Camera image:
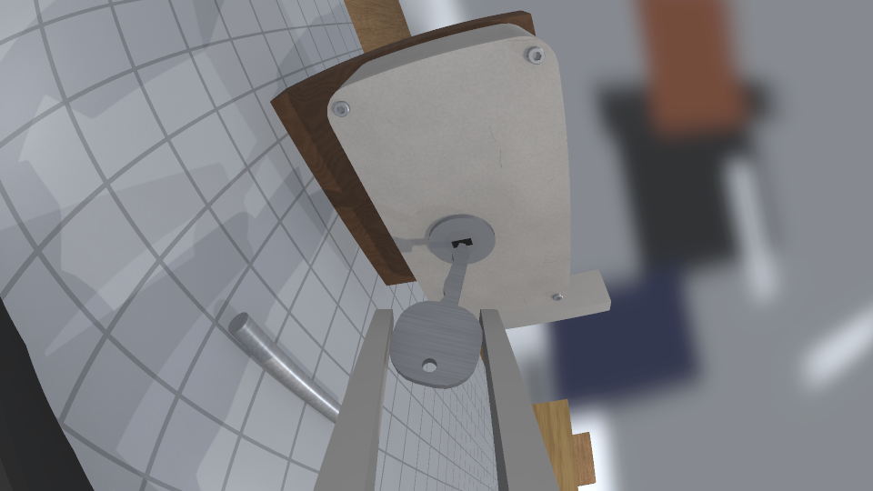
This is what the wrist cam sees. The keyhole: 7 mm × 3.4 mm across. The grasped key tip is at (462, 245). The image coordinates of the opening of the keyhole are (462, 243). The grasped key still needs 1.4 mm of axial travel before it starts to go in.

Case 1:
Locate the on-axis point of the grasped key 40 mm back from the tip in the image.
(433, 352)

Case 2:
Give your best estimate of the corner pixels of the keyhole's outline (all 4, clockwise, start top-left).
(451, 241), (470, 237), (472, 244), (453, 248)

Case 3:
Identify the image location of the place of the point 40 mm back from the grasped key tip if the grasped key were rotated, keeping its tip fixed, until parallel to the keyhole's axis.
(464, 352)

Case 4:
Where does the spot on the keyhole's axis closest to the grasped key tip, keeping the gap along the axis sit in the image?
(462, 246)

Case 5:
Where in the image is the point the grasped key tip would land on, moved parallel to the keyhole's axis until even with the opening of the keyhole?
(462, 243)

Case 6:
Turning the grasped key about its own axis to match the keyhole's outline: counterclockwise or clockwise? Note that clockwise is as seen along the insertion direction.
Counterclockwise

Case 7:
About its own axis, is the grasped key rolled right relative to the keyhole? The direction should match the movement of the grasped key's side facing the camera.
Yes

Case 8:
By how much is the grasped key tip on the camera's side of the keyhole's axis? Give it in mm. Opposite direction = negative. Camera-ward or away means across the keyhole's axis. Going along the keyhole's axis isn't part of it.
0

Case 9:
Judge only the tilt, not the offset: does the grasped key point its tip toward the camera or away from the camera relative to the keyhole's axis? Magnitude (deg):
Toward, 2 degrees

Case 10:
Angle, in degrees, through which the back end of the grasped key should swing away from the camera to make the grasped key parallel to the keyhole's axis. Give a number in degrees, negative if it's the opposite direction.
-2

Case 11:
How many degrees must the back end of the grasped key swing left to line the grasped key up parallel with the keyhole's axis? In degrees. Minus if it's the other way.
-12

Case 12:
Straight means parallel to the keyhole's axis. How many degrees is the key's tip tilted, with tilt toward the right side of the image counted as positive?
12°
